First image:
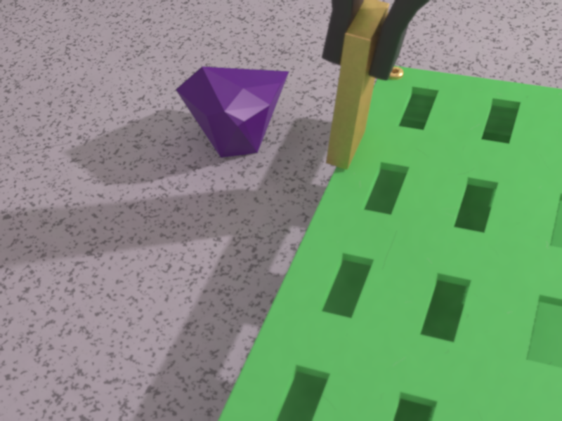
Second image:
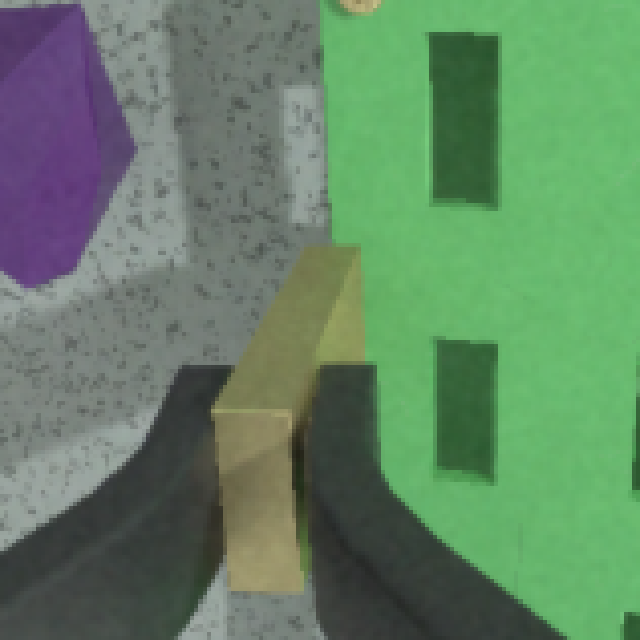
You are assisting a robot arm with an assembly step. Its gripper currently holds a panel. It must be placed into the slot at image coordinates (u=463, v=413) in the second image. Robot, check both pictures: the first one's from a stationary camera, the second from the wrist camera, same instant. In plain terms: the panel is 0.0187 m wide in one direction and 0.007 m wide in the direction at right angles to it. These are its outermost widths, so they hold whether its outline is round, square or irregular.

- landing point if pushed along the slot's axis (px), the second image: (338, 311)
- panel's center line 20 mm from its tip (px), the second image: (310, 377)
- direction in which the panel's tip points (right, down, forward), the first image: [-0.07, 0.67, 0.74]
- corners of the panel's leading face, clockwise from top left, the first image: (343, 126), (364, 132), (347, 170), (325, 163)
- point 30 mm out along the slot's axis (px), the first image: (384, 108)
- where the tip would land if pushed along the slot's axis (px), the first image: (345, 149)
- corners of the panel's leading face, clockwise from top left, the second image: (305, 244), (360, 244), (366, 380), (313, 380)
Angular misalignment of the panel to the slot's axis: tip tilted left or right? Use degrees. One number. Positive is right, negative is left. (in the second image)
-9.6
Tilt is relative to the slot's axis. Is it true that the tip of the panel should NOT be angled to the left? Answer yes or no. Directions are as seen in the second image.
yes
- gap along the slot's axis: 0.9 mm
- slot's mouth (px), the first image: (385, 187)
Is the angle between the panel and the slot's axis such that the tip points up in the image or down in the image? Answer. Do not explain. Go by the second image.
down
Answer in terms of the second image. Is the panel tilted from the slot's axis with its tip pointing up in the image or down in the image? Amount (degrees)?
1.5 degrees down
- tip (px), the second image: (336, 314)
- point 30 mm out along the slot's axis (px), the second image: (404, 539)
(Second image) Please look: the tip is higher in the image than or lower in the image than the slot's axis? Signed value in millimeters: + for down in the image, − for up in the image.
-12.8
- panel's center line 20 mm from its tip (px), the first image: (354, 98)
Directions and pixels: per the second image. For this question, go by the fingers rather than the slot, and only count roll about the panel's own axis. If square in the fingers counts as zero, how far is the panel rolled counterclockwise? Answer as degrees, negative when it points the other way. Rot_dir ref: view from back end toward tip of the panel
0.0
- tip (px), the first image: (345, 147)
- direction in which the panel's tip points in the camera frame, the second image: [0.07, -0.37, 0.93]
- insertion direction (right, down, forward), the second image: [0.23, -0.38, 0.89]
